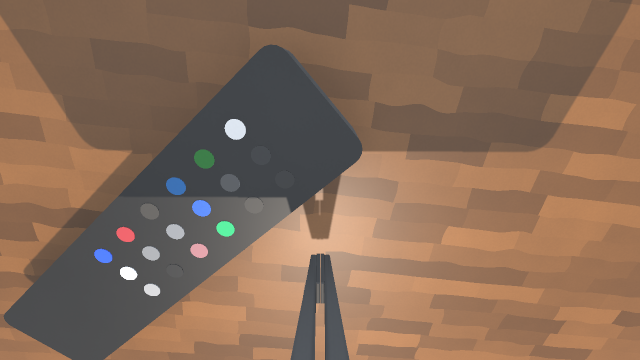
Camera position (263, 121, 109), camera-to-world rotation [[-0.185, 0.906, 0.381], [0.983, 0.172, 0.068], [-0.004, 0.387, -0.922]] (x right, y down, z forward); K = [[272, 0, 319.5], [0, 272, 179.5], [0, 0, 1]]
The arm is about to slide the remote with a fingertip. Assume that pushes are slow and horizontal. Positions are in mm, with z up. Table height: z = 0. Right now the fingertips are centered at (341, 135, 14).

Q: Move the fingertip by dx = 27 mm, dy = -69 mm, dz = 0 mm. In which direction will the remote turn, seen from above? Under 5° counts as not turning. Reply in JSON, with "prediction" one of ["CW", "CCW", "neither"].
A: {"prediction": "CW"}

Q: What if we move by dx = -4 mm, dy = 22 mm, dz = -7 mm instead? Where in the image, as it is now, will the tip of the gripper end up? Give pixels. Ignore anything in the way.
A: (368, 253)

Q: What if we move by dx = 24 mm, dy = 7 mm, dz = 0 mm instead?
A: (326, 305)
